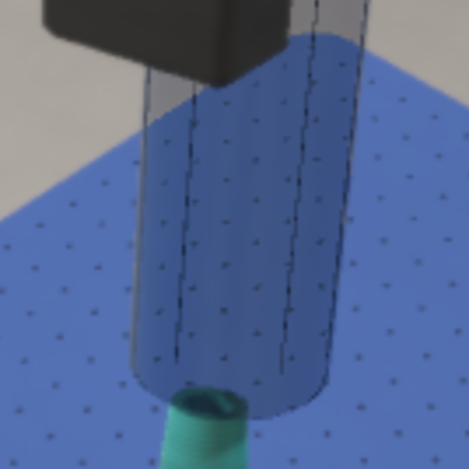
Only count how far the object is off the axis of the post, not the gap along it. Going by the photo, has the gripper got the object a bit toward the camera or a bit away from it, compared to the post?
A bit away from the camera, 0.8 mm.
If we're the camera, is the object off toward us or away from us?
away from us
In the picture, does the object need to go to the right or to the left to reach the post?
It needs to go to the left.
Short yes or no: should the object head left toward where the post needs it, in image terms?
Yes
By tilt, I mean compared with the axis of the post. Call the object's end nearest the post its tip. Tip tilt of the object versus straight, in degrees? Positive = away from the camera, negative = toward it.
+9°
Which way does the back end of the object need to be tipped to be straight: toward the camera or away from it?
The back end needs to be tipped away from the camera.
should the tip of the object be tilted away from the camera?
no
